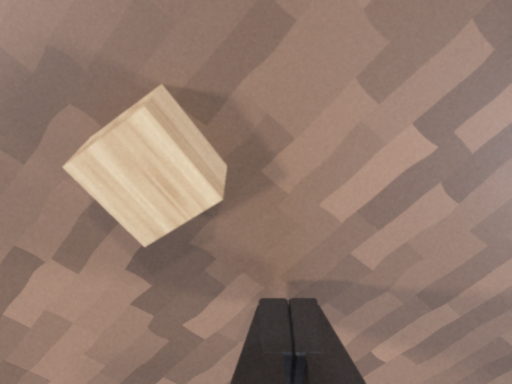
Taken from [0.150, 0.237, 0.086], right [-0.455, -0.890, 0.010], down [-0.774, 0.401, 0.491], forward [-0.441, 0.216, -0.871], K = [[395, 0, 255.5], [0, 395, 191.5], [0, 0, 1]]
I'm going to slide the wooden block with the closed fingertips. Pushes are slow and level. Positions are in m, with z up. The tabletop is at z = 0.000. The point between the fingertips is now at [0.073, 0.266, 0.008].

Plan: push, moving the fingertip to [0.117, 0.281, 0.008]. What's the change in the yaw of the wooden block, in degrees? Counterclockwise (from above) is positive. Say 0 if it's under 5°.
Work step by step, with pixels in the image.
The push goes from [286, 316] to [148, 214].
In the image, it goes mostly left.
The center of mass is at [153, 166].
The push's line passes below the center of mass.
Pushing left, below the center of mass, turns it clockwise.
Answer: -35
